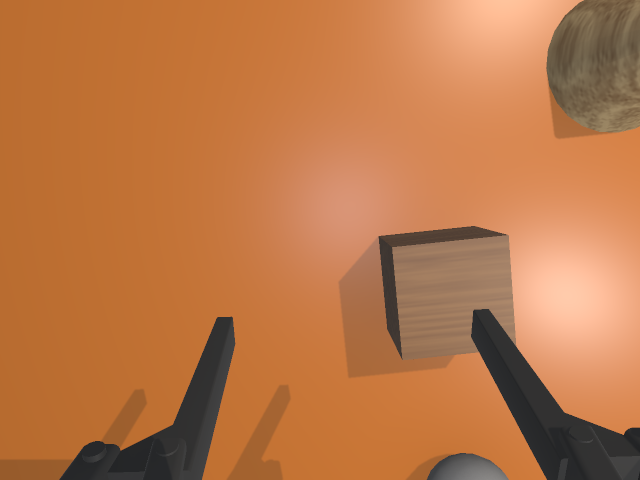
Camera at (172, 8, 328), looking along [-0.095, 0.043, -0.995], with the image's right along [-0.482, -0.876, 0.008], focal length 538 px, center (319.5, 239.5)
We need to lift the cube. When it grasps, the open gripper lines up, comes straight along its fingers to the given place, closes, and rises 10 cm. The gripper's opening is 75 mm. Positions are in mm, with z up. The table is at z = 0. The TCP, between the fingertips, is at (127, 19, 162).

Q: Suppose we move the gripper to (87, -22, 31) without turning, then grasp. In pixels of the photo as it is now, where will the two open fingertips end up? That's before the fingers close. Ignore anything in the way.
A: (368, 294) and (501, 290)

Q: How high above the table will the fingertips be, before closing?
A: 31 mm

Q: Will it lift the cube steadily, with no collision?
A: Yes.

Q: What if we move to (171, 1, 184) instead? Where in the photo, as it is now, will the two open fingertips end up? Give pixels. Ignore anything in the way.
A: (198, 179) and (481, 170)

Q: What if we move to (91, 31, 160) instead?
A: (257, 440) and (487, 433)
